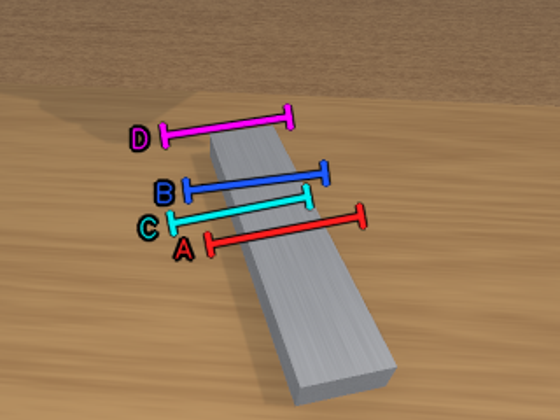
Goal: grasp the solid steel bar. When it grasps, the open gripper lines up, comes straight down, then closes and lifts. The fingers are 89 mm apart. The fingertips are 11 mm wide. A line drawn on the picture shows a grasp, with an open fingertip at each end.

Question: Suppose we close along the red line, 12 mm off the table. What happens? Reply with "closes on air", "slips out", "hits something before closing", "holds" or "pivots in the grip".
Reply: holds
